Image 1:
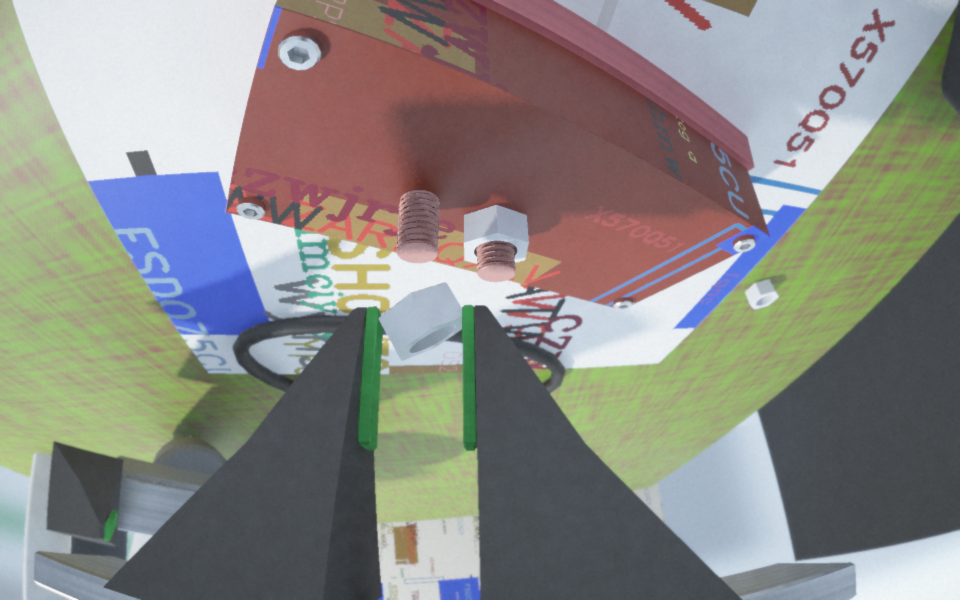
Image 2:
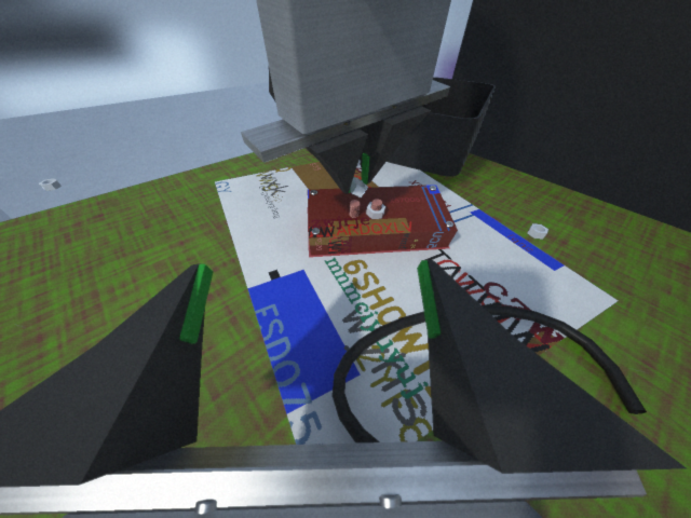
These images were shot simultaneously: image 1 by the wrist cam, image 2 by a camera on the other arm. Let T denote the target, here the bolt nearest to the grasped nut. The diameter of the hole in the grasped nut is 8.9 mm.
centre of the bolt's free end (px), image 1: (417, 254)
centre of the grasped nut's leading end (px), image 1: (413, 305)
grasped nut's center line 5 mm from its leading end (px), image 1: (427, 330)
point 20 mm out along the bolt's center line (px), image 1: (413, 359)
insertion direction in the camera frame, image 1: [-0.02, -0.92, 0.40]
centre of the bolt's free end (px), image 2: (355, 203)
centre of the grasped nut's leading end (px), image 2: (354, 191)
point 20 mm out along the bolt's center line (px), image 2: (357, 181)
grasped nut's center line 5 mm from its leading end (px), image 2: (358, 185)
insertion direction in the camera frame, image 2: [-0.04, 0.57, 0.82]
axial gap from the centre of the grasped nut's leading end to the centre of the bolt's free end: 10.7 mm
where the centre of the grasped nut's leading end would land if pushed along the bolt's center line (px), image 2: (353, 202)
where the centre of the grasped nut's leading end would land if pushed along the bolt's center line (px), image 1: (416, 250)
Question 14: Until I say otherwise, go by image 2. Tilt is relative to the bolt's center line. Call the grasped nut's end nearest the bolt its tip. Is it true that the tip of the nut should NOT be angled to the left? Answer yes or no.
yes
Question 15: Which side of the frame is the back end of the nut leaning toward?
Right
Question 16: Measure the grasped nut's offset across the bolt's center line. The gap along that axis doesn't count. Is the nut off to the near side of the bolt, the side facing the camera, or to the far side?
far
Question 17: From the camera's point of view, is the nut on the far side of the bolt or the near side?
The far side
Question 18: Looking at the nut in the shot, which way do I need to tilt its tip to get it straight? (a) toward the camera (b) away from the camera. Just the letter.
b
